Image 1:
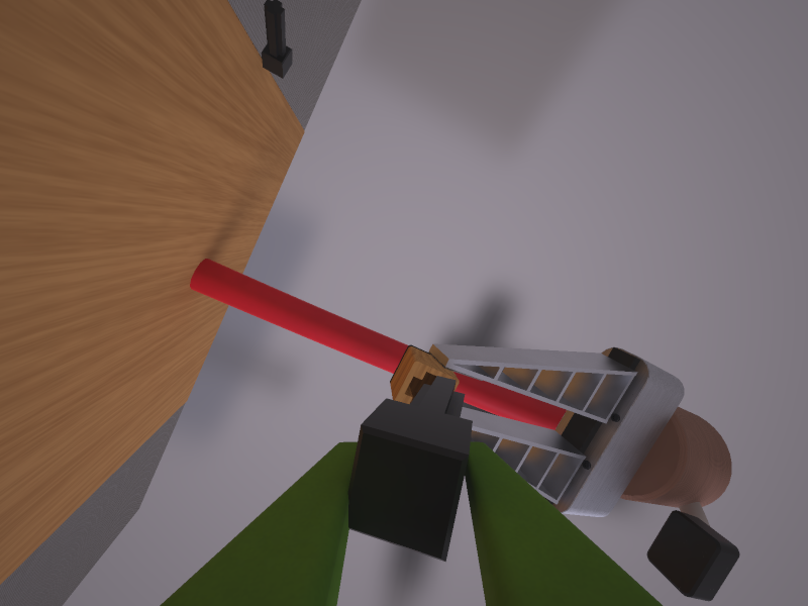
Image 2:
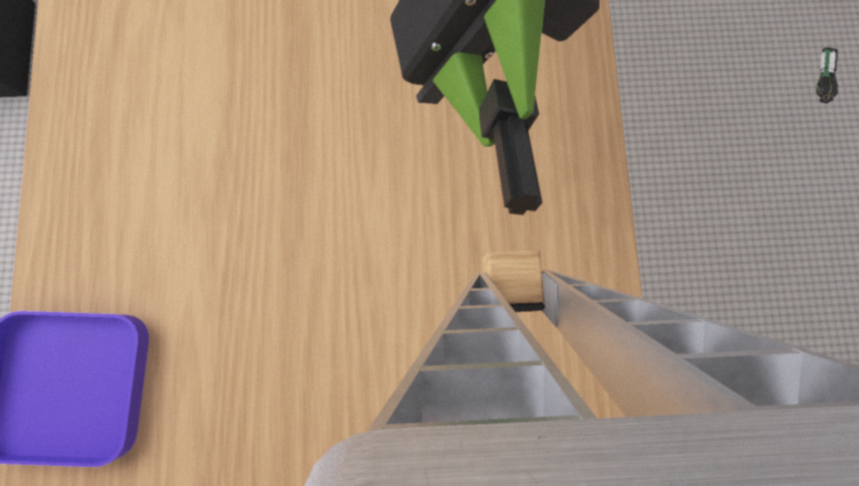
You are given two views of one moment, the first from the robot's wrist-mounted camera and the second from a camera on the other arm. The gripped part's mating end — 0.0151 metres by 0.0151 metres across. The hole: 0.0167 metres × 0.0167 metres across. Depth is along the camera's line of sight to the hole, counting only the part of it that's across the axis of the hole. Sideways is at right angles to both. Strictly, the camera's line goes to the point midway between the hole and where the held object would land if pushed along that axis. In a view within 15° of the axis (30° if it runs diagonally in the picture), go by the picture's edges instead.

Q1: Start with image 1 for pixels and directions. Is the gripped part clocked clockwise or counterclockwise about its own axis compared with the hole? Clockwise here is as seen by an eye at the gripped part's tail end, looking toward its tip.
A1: Counterclockwise
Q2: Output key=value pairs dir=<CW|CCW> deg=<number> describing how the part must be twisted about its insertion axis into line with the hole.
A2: dir=CW deg=16
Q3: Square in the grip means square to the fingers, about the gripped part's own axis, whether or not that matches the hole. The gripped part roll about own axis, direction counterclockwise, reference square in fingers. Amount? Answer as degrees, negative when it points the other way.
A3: -11
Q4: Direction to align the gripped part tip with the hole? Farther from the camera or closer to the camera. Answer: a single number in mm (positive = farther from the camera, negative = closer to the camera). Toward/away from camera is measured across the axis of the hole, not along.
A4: 6.4
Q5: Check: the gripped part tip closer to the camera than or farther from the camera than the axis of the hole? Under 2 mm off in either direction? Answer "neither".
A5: Closer
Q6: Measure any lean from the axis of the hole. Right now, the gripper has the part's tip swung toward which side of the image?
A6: Right
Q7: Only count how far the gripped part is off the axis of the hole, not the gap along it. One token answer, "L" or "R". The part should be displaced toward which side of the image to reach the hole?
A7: L
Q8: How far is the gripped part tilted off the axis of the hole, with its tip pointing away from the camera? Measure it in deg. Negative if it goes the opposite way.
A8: 16
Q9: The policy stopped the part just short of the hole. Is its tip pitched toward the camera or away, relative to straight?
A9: Its tip is pitched away from the camera.
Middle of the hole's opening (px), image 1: (426, 392)
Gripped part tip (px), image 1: (442, 398)
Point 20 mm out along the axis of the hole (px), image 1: (435, 415)
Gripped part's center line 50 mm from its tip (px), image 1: (417, 457)
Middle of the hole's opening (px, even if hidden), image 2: (509, 255)
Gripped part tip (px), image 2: (523, 205)
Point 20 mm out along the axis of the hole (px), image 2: (506, 209)
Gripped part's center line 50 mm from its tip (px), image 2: (508, 120)
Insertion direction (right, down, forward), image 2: [0.04, 0.99, -0.16]
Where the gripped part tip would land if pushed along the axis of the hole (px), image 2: (527, 254)
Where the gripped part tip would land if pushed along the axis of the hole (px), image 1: (431, 375)
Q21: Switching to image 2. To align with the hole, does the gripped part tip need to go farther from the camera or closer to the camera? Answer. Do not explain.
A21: Closer
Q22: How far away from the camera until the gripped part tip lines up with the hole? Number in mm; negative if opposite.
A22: -3.1
